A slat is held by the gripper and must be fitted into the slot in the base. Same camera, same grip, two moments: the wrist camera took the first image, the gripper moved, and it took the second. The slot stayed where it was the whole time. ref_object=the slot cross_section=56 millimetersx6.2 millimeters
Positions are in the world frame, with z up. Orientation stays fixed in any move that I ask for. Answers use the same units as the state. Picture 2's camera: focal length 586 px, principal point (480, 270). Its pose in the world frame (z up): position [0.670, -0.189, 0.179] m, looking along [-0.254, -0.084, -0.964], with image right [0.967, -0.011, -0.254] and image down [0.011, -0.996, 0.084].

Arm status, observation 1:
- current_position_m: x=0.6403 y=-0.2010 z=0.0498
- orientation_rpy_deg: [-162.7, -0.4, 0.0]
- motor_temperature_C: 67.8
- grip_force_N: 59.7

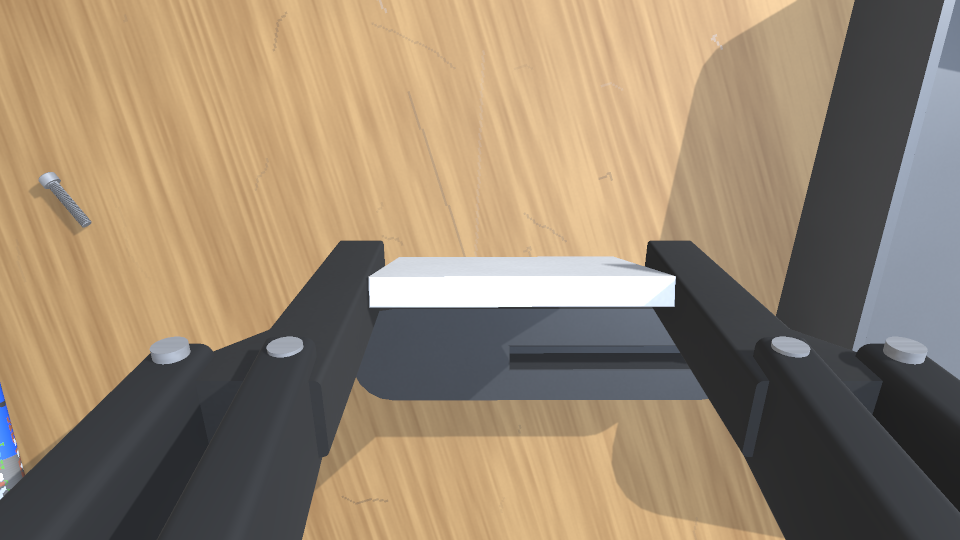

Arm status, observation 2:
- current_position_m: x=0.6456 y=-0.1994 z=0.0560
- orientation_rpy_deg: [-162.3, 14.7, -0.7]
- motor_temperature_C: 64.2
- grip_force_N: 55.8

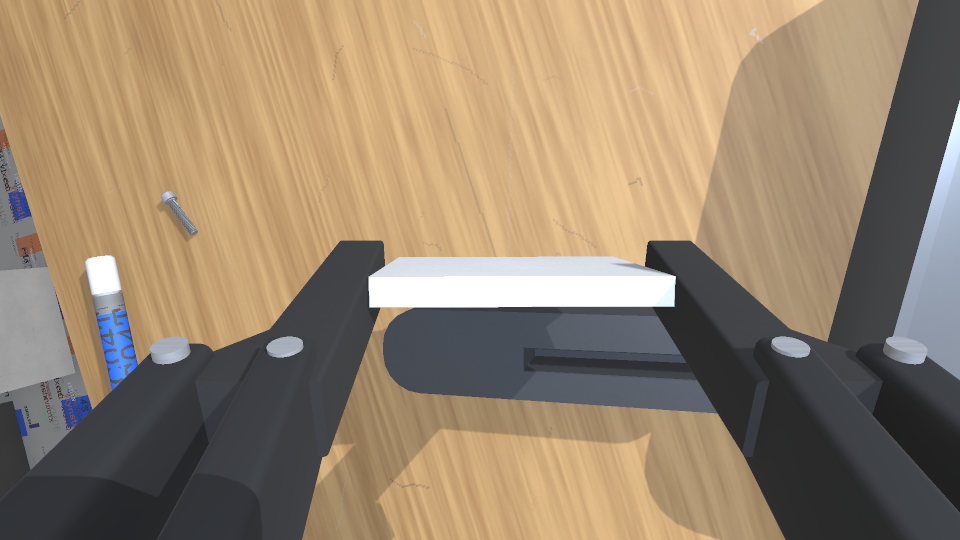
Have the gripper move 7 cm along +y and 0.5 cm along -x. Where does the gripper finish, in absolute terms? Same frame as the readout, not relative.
x=0.6406 y=-0.1294 z=0.0560

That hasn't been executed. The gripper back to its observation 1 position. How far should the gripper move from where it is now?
x=-0.0053 y=-0.0016 z=-0.0062
